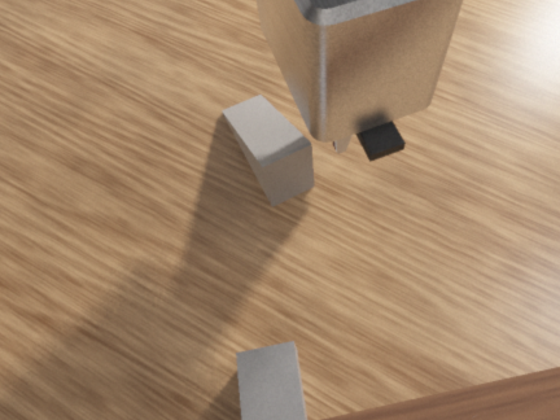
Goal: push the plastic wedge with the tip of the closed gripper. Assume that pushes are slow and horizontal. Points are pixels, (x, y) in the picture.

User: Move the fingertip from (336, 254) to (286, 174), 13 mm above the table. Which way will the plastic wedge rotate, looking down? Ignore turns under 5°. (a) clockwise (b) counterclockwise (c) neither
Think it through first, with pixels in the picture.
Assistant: In the picture, it goes mostly up.
The center of mass is at (271, 148).
The push's line passes through the center of mass.
Pushing up, through the center of mass, slides it with almost no turn.
Answer: c
